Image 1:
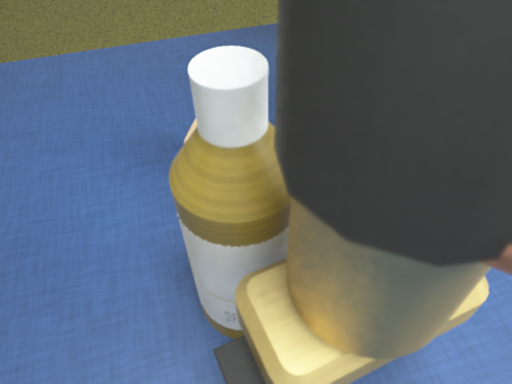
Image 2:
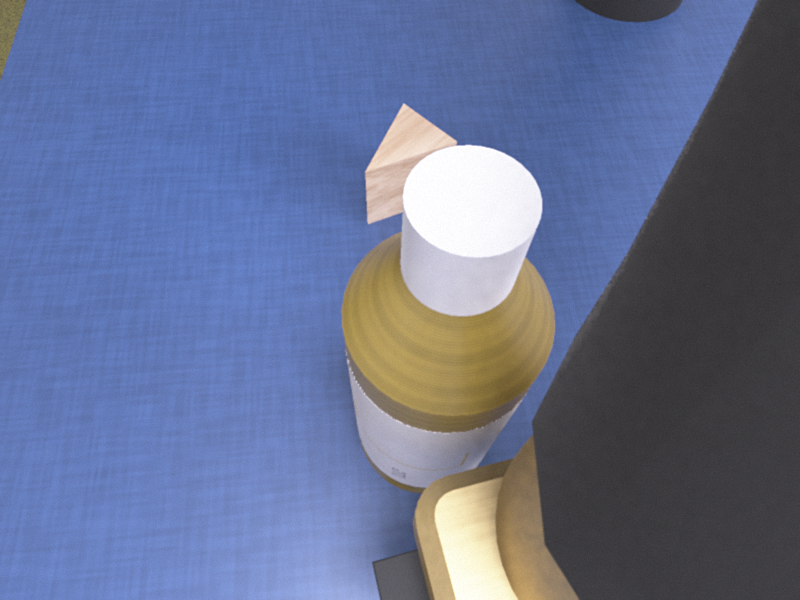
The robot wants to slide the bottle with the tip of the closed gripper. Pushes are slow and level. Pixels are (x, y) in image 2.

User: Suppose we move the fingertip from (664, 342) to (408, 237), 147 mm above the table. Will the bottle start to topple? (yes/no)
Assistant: yes
